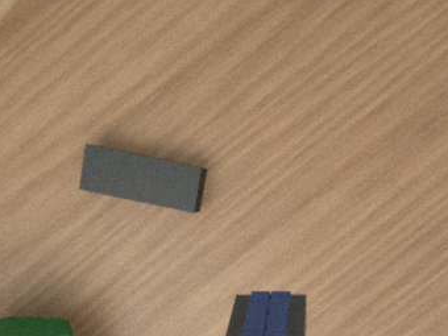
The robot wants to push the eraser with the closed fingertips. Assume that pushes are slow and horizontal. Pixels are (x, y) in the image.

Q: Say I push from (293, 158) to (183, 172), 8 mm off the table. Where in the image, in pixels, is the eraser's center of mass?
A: (144, 178)

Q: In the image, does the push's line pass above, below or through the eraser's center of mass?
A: Through it

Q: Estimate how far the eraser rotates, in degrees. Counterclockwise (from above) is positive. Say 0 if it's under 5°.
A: 0
